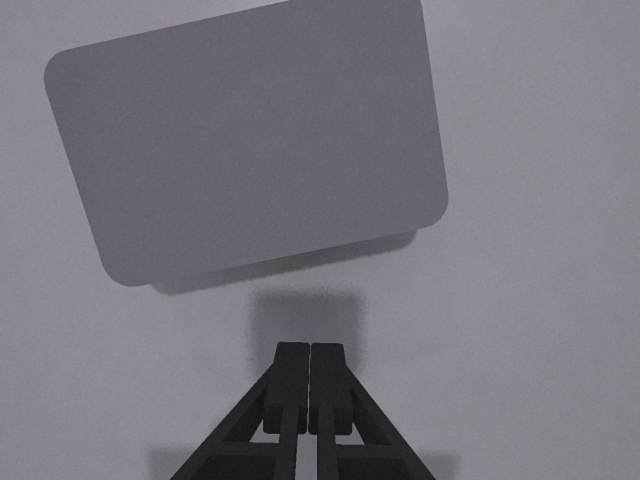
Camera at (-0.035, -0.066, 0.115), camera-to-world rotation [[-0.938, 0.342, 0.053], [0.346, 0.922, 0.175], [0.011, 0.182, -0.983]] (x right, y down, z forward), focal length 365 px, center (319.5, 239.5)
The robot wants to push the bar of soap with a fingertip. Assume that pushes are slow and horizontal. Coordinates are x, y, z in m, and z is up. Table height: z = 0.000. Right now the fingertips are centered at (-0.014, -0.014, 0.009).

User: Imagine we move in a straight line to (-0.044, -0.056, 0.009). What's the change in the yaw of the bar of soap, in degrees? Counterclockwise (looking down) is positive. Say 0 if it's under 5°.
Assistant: 17

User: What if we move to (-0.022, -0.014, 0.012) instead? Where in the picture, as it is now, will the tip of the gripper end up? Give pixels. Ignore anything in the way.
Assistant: (335, 349)
